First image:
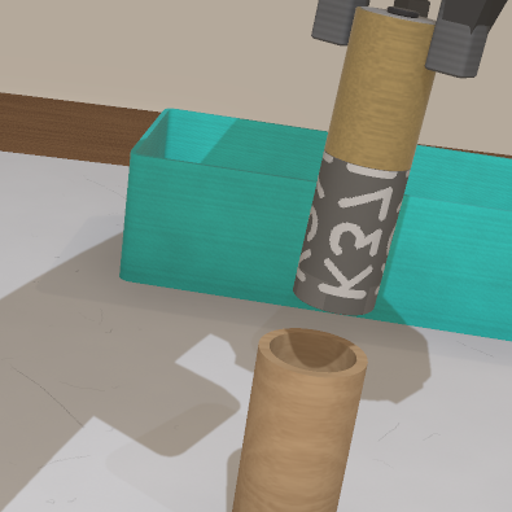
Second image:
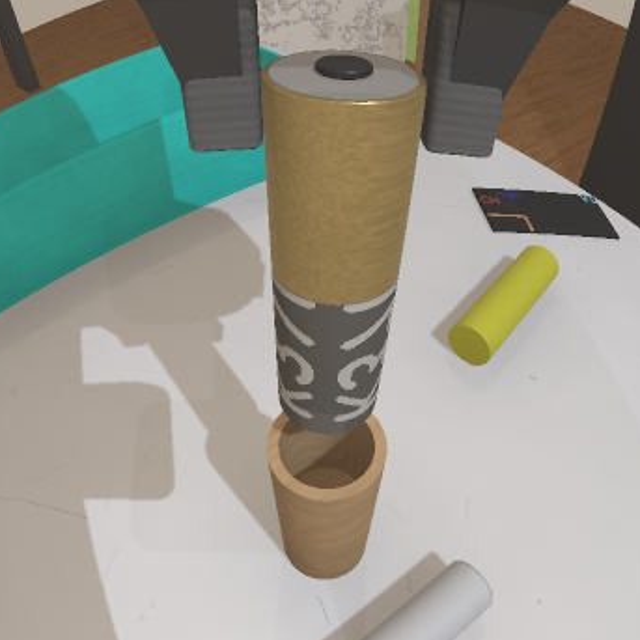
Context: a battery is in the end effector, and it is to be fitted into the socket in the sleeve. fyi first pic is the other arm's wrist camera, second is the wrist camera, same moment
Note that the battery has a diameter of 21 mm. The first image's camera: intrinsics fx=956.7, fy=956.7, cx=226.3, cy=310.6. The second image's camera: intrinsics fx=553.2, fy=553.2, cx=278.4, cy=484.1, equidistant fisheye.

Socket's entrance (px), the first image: (313, 351)
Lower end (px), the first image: (333, 298)
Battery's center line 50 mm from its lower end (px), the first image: (380, 103)
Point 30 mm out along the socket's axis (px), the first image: (333, 241)
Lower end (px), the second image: (327, 394)
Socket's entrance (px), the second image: (326, 445)
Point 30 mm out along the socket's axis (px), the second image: (327, 366)
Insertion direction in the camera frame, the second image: [0.07, 0.42, 0.90]
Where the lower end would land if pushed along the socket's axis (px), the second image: (326, 426)
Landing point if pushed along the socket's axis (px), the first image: (324, 346)

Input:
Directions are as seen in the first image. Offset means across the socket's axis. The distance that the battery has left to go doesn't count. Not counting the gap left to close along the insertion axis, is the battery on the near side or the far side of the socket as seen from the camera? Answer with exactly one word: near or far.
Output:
far

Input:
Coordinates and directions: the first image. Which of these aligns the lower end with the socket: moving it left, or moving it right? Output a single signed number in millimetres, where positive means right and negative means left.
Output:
-2.6

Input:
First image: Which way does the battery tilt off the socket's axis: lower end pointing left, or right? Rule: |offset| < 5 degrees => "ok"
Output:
ok

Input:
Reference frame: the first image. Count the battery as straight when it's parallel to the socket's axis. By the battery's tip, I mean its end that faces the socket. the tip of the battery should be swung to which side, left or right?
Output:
right
